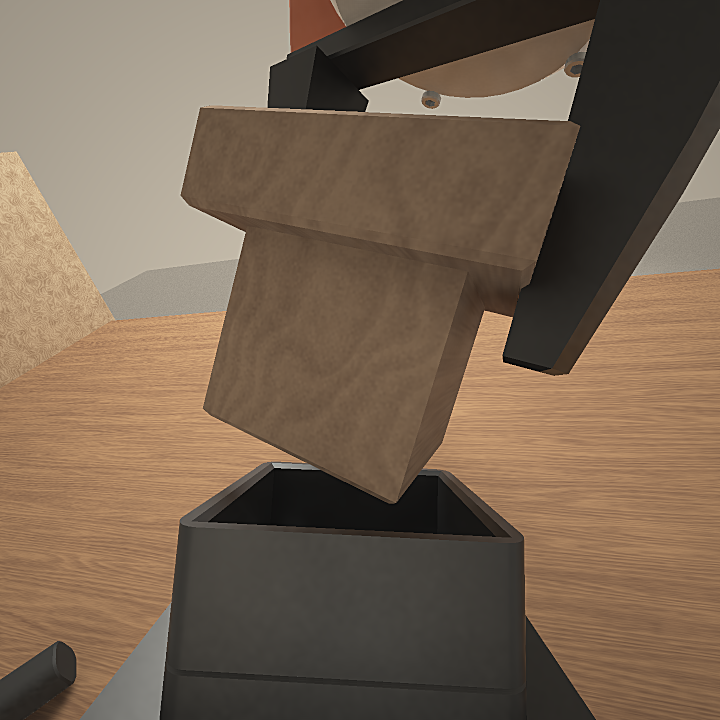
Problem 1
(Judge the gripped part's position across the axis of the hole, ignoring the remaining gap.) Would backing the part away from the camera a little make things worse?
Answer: Yes
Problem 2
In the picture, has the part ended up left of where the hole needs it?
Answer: Yes
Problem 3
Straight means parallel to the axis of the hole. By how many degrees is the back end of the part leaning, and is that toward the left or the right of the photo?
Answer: 13°, toward the right.
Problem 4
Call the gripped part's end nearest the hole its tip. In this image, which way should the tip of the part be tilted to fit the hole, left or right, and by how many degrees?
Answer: Right, 13 degrees
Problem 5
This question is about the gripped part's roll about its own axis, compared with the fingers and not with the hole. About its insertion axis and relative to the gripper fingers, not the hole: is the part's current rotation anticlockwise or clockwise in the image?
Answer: anticlockwise
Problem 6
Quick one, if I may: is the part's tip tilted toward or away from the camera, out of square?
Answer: Away
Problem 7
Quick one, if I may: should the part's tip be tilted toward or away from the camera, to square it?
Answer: Toward
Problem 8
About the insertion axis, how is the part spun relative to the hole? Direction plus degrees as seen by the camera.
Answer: CW 21°
